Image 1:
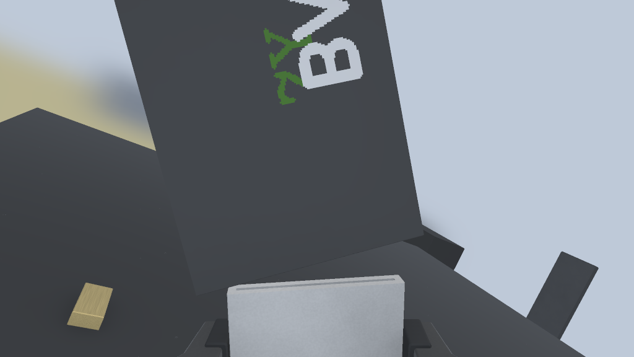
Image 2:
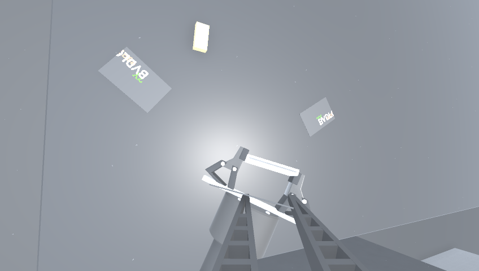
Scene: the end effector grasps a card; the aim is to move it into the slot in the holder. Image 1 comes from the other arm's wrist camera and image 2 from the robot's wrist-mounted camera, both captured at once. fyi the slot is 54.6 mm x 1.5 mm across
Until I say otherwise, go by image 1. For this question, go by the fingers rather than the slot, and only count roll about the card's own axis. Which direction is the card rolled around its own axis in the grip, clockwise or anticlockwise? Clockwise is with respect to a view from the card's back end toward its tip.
Clockwise
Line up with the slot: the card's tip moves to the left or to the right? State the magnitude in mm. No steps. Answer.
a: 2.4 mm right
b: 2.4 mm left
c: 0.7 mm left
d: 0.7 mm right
d
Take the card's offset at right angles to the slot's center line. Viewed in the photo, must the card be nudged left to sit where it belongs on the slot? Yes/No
No
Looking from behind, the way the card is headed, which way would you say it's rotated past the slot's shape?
Counterclockwise.
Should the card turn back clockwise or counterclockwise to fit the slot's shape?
clockwise
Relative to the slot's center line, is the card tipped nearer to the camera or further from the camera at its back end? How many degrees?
1 deg further
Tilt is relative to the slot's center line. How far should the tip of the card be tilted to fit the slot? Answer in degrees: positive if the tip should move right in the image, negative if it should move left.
-12°
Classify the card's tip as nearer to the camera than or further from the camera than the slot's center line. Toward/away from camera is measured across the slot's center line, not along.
Nearer
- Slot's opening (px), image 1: (317, 284)
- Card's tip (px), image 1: (314, 264)
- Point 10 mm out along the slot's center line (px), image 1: (317, 256)
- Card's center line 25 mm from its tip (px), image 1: (290, 158)
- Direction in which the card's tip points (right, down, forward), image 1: [0.21, 0.97, 0.14]
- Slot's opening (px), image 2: (272, 164)
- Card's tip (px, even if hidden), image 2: (260, 198)
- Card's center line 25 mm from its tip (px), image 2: (258, 198)
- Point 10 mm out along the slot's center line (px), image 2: (274, 164)
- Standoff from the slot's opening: 23.0 mm
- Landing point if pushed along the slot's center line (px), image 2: (258, 196)
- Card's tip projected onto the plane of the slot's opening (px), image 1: (315, 354)
